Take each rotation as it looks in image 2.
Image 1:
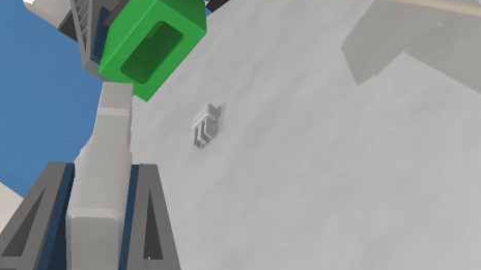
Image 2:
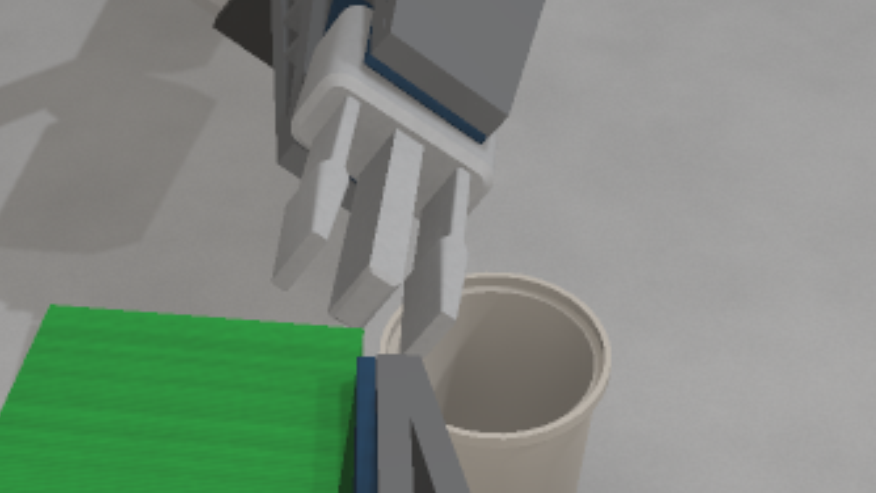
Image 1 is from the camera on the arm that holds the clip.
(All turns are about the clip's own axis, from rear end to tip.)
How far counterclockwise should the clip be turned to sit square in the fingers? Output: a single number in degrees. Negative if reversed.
-3
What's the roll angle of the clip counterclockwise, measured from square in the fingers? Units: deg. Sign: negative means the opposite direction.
3
